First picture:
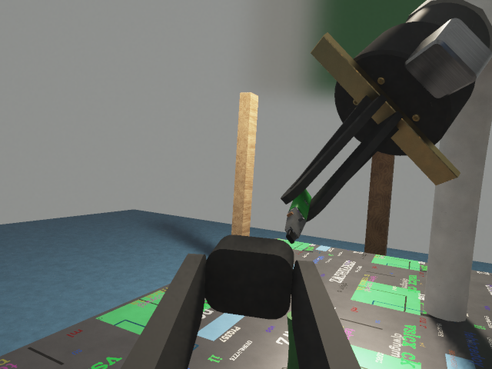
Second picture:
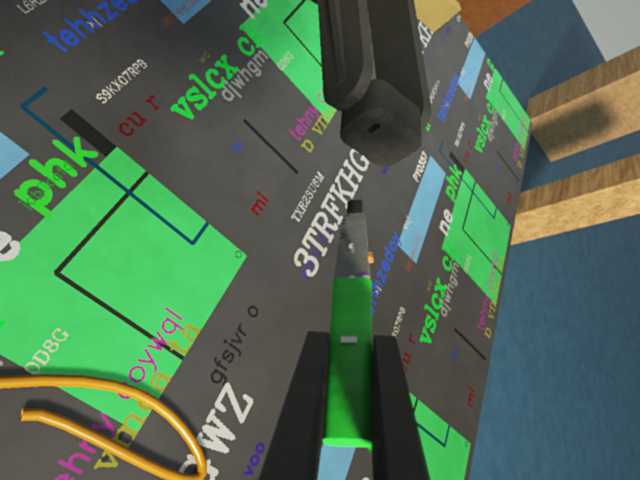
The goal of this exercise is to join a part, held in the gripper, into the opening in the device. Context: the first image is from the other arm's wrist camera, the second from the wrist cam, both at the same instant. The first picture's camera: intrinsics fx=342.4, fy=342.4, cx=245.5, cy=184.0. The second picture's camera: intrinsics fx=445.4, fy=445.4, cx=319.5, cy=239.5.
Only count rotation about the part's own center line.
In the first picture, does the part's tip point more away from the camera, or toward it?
Toward
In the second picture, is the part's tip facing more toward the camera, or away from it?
Away
